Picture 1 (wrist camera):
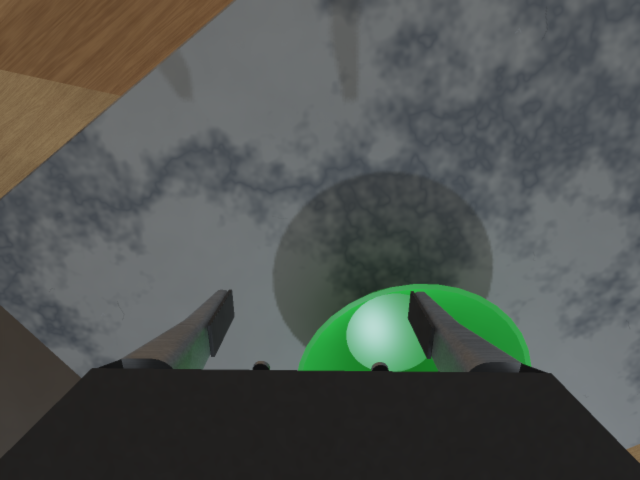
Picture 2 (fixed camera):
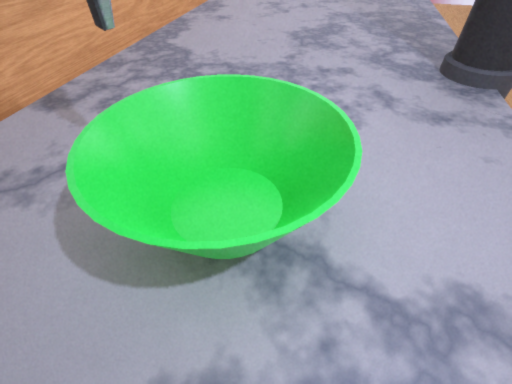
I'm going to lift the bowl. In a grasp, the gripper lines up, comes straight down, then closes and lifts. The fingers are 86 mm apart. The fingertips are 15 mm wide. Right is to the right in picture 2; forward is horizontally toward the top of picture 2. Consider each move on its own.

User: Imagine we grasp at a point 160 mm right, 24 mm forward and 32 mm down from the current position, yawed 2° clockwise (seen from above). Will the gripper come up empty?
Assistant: Yes

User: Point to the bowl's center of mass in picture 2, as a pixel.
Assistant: (224, 178)

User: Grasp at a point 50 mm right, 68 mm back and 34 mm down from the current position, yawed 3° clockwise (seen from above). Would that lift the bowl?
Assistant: No.

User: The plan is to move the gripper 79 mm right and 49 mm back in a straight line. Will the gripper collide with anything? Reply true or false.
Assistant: false

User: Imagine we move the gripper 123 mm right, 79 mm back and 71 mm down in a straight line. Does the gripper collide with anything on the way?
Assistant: Yes.

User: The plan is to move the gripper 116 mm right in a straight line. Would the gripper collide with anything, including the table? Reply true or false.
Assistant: false
